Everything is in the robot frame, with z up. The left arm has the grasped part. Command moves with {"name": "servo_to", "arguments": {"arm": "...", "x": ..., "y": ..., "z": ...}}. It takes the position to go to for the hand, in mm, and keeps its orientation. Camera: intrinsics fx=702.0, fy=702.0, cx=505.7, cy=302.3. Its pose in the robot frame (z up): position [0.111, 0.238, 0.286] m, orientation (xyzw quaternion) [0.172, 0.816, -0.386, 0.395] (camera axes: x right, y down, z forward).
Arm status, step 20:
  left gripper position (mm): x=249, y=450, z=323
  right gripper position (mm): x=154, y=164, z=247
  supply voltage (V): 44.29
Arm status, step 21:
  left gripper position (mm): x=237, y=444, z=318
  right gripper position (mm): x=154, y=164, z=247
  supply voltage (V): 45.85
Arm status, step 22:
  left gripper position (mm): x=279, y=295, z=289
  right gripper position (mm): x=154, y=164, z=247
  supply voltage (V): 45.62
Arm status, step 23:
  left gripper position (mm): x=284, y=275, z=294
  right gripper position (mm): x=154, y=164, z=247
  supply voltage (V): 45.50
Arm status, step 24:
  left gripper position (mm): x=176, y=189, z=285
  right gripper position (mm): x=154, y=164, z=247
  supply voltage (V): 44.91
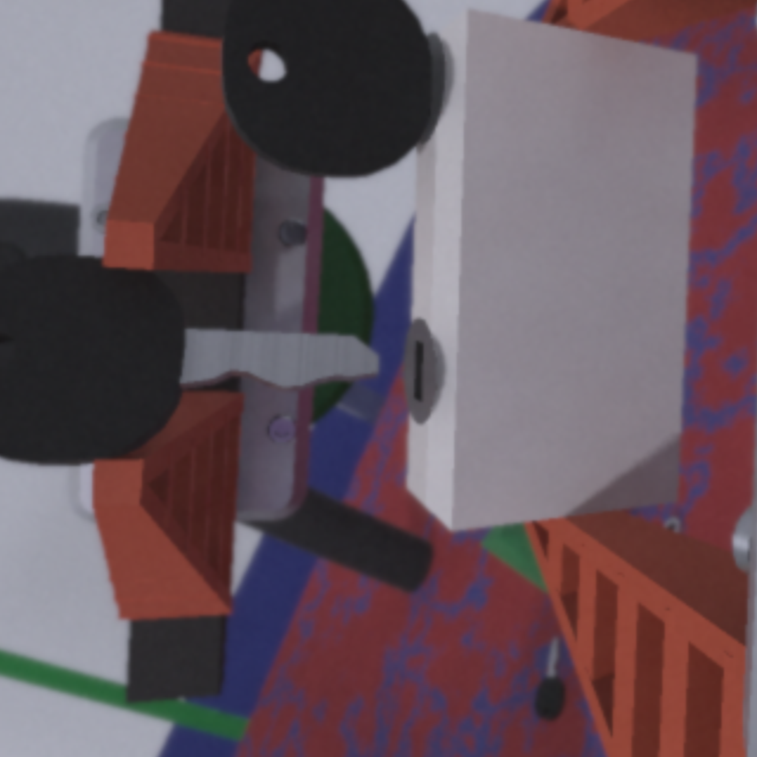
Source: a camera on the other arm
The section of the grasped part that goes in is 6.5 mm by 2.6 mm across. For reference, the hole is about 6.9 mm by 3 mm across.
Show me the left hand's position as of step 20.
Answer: x=249, y=450, z=323
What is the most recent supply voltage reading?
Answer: 44.91 V
